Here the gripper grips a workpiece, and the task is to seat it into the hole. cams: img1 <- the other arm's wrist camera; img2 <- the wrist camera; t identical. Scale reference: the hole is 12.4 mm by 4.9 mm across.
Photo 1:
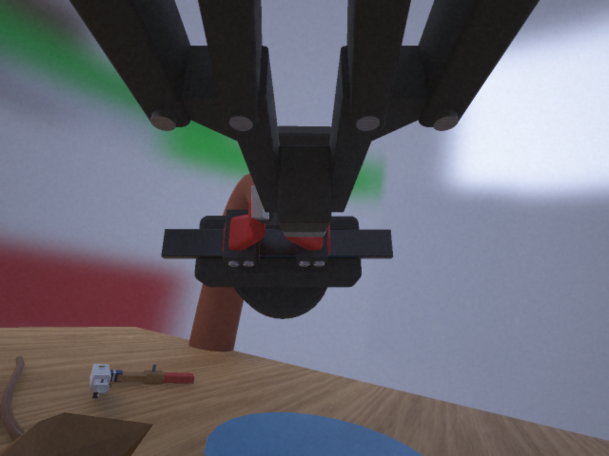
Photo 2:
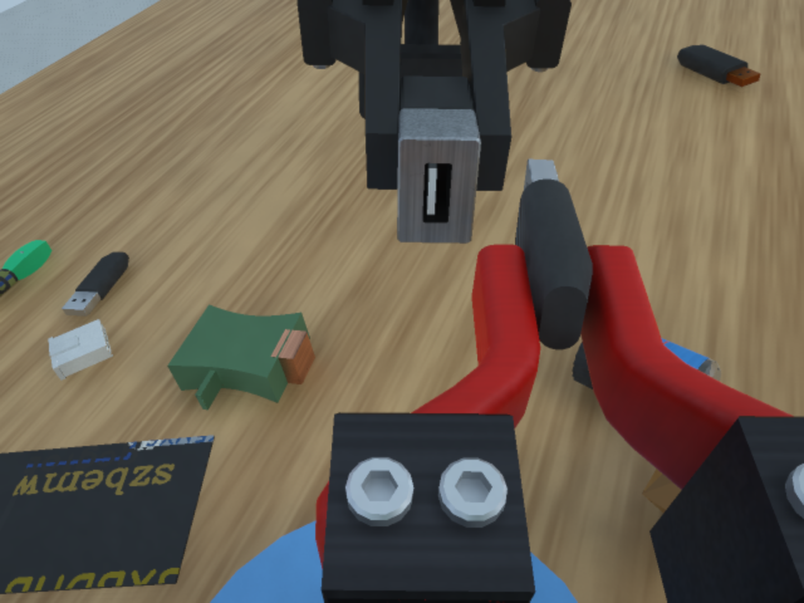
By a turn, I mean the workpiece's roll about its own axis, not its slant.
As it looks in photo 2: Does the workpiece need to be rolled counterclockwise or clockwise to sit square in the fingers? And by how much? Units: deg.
0°
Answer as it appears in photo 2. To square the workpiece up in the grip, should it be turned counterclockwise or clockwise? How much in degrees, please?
0°
